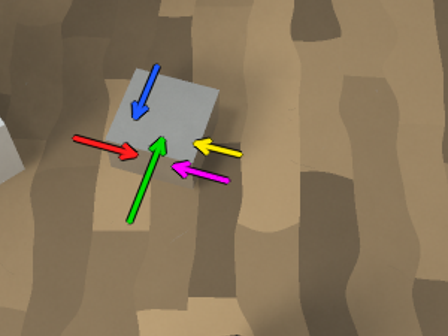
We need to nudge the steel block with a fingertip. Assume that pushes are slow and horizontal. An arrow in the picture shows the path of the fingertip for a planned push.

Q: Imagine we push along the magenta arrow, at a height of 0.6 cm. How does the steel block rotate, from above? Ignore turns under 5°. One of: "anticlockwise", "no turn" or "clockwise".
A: clockwise
